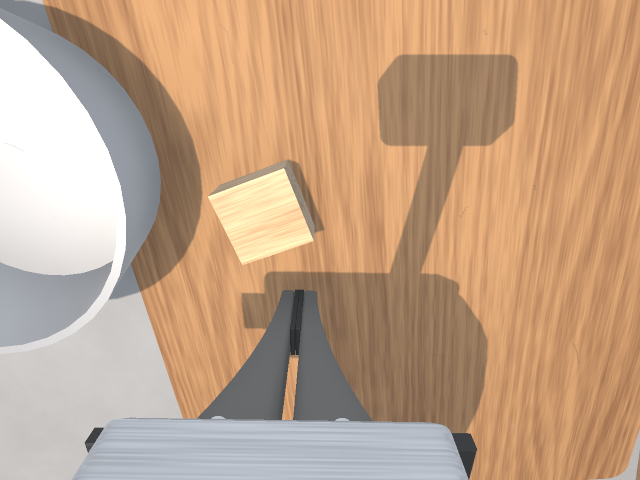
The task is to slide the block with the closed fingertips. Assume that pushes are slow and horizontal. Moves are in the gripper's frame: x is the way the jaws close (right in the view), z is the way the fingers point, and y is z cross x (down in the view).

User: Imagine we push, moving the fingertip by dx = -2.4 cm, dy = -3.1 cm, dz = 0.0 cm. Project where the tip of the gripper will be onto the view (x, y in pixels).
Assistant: (251, 246)

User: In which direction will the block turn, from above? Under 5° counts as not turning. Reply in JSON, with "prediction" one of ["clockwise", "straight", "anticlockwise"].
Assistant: {"prediction": "clockwise"}

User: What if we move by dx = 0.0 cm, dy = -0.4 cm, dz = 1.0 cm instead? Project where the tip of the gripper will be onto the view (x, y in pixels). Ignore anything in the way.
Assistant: (300, 284)

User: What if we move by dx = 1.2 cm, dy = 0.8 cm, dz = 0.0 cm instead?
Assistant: (323, 313)

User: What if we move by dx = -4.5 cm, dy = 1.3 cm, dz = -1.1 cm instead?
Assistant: (209, 332)

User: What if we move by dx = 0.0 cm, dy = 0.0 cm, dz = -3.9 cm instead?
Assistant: (294, 350)
